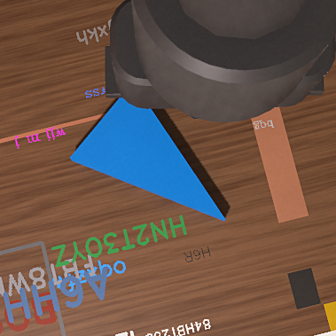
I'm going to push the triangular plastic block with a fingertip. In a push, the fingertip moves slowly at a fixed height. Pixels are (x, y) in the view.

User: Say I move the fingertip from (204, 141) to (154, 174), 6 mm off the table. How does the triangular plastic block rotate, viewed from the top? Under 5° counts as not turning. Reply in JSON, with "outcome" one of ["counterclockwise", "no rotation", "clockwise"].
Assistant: {"outcome": "clockwise"}
